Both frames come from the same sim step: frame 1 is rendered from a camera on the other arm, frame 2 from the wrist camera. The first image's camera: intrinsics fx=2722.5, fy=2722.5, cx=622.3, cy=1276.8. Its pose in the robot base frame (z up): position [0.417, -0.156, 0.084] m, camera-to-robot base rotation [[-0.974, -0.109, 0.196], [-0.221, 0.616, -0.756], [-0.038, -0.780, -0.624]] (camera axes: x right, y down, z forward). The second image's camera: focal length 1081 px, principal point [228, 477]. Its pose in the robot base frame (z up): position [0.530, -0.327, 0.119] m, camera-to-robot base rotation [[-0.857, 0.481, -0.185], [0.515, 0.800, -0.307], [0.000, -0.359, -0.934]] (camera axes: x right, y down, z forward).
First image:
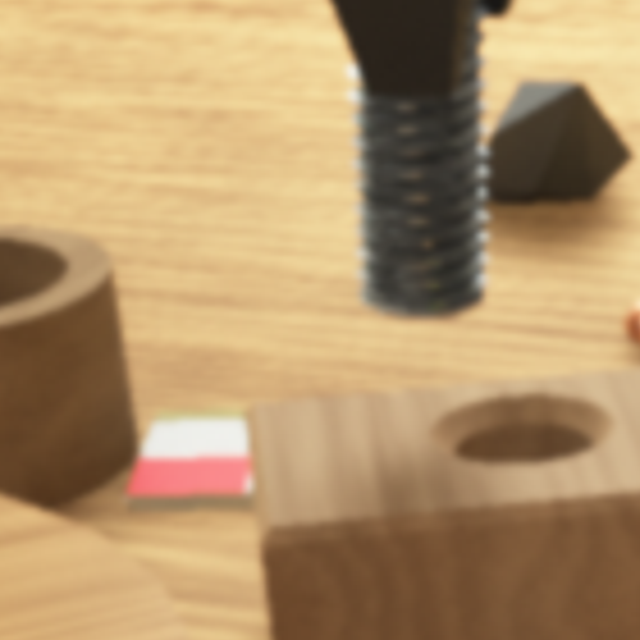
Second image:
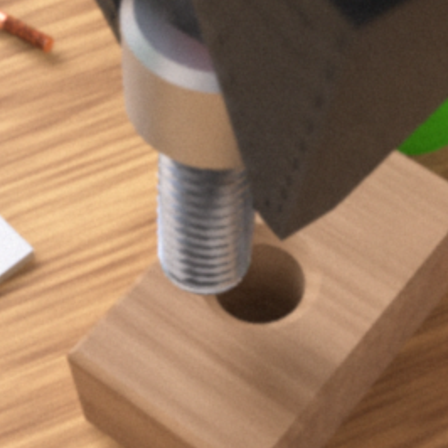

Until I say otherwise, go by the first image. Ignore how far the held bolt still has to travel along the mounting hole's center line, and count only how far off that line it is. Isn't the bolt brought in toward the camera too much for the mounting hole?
No
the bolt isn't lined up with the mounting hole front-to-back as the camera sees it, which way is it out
back, away from the camera
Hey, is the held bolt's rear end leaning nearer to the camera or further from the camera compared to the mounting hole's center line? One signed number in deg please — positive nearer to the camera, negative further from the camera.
+1
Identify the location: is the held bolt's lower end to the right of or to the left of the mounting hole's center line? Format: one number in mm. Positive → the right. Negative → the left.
-8
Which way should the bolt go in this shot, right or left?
It should go right.
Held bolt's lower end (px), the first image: [422, 299]
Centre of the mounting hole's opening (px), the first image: [522, 428]
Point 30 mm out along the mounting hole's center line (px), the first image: [501, 89]
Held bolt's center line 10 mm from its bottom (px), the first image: [420, 186]
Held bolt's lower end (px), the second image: [204, 258]
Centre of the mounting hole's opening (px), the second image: [259, 275]
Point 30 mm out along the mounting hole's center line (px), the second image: [266, 135]
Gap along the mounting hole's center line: 12 mm
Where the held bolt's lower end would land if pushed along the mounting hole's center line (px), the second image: [206, 304]
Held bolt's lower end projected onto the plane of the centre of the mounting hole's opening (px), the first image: [432, 424]
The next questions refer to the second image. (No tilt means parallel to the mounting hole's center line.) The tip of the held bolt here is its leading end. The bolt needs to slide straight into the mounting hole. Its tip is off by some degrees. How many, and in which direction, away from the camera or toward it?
2 degrees, toward the camera.
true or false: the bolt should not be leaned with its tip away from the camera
false
